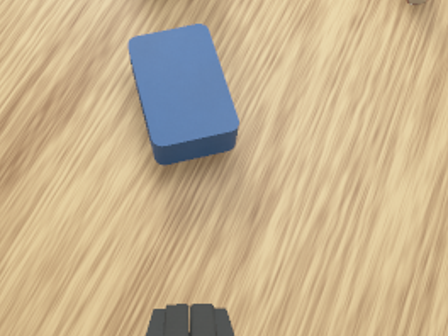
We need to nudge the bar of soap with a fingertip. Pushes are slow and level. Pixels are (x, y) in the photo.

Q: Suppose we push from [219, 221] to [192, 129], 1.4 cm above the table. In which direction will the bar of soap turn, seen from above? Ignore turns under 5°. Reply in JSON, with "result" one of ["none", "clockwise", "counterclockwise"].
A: {"result": "none"}
